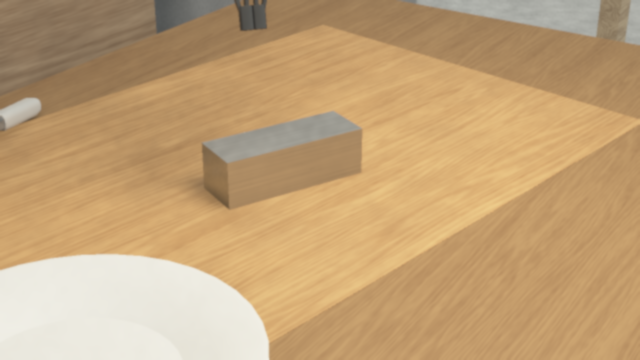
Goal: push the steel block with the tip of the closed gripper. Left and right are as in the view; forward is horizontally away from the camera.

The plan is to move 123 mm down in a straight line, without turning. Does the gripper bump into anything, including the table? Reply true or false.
true
